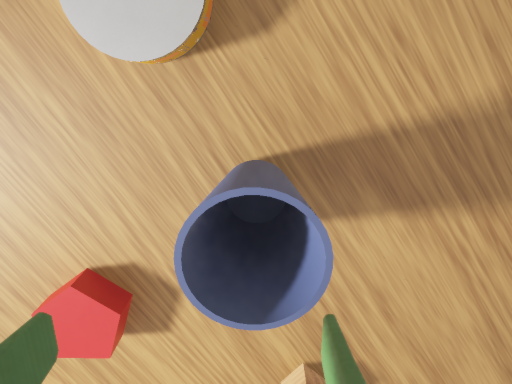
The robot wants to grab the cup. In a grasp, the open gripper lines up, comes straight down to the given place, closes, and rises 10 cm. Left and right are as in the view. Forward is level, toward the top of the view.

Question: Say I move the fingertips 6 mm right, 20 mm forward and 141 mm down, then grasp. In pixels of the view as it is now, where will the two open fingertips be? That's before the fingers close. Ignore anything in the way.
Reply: (185, 152) and (297, 152)

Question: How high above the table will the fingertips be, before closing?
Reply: 40 mm

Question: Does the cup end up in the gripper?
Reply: No.
